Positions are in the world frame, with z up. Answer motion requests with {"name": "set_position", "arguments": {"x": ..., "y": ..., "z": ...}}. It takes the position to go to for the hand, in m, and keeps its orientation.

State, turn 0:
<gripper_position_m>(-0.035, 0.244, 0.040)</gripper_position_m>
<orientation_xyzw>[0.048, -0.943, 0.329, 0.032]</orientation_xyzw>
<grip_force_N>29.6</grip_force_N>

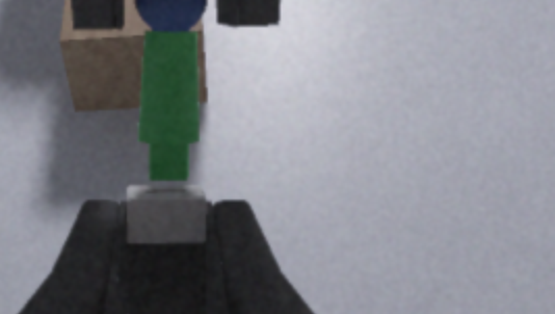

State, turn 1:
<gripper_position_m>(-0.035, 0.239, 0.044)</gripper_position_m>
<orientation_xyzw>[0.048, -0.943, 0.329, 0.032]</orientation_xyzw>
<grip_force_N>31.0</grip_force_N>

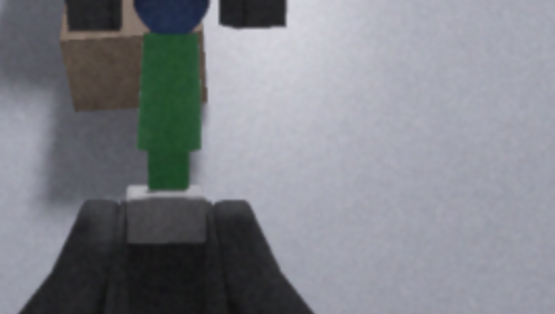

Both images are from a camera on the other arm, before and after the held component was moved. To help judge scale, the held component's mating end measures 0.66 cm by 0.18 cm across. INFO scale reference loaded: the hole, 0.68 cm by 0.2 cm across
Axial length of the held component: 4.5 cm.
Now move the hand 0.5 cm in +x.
{"name": "set_position", "arguments": {"x": -0.030, "y": 0.239, "z": 0.044}}
